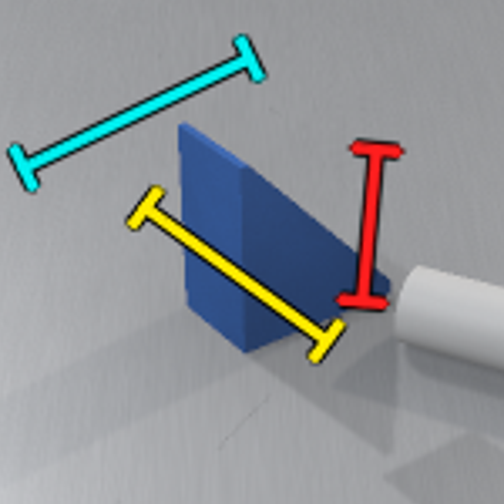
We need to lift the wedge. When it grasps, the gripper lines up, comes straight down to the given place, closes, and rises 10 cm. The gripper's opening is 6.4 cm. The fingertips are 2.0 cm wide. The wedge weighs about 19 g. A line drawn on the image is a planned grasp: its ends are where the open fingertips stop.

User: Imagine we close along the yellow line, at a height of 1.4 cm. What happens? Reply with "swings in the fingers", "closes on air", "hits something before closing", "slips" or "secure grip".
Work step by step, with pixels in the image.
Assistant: Open fingertips: [145, 207] and [326, 340]
Way in: clear.
The fingers overlap it by 3.0 cm from their tips.
Width at the pads: 2.1 cm
Once gripped, the pads press on it head-on.
Weight: about 19 g
Center of mass: [267, 247], 1.0 cm horizontally from the middle of where it's gripped
The pads can hold that.
Answer: secure grip
